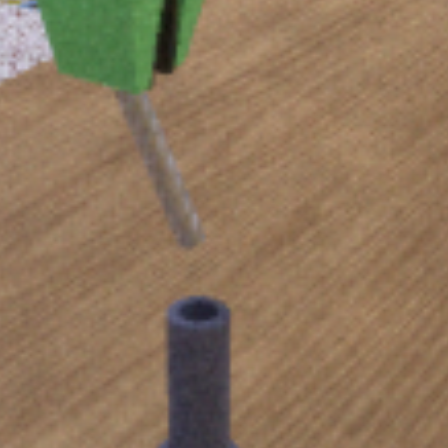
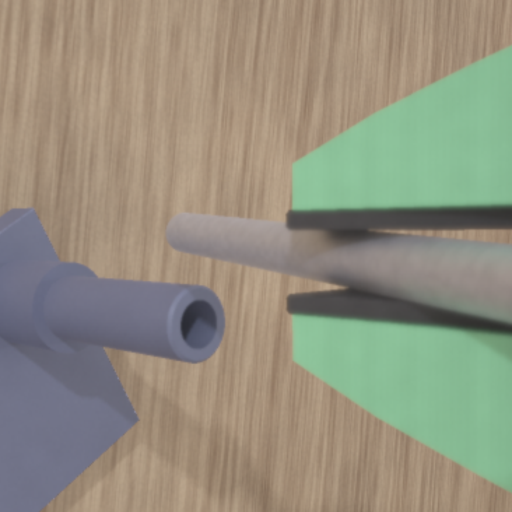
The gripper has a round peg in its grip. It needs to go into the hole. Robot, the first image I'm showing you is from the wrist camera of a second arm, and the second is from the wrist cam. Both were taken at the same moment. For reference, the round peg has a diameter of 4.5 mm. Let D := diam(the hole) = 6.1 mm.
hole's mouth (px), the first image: [198, 311]
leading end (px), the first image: [192, 242]
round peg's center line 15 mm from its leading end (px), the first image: [156, 156]
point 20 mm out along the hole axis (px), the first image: [197, 190]
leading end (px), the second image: [184, 232]
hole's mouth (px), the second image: [199, 324]
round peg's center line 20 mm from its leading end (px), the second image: [270, 245]
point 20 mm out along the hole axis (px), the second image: [339, 342]
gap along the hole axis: 4.6 mm
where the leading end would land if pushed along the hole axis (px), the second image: [157, 232]
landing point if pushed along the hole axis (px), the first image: [192, 268]
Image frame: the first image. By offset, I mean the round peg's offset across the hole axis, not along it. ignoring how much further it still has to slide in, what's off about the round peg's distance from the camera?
it's too far
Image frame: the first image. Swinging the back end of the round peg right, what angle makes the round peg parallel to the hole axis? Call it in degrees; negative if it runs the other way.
20
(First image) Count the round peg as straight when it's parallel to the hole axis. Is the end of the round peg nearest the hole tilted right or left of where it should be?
right
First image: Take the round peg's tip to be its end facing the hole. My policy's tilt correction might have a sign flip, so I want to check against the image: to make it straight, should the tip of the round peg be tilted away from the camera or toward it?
The tip should be tilted away from the camera.
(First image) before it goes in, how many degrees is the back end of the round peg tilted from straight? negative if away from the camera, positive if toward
-7°
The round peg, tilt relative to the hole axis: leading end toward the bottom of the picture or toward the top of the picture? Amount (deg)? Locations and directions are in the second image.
up, 5 degrees
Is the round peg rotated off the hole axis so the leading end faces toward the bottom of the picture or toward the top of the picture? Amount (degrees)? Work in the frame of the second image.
up, 5 degrees
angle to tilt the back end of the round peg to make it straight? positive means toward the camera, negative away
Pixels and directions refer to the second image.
-21°
